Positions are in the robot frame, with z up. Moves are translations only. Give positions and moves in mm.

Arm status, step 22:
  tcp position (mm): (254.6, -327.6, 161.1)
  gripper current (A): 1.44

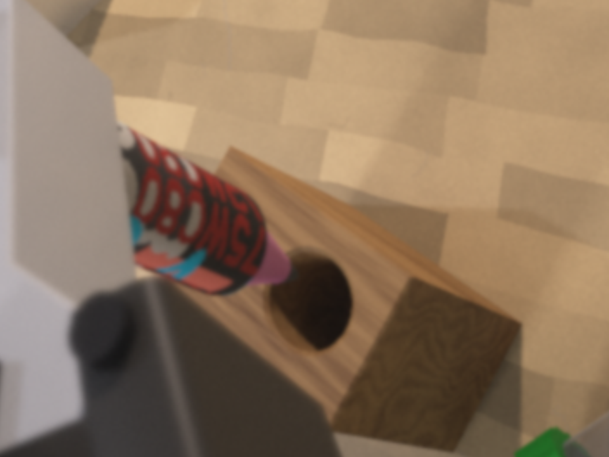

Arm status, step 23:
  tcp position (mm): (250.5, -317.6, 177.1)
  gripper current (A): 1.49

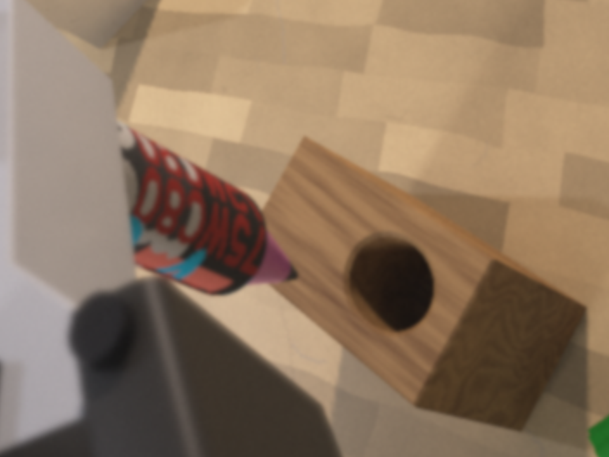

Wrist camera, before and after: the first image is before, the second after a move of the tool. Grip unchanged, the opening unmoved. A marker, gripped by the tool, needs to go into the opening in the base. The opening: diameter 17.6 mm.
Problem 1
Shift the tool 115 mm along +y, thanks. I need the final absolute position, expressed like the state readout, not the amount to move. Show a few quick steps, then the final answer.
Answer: Now at (250.5, -317.6, 177.1)
Move by (0.0, 115.0, 0.0)
x: 250.5 + 0.0 = 250.5
y: -317.6 + 115.0 = -202.6
z: 177.1 + 0.0 = 177.1
=> (250.5, -202.6, 177.1)

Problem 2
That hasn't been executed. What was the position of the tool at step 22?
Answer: (254.6, -327.6, 161.1)

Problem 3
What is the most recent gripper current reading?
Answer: 1.49 A
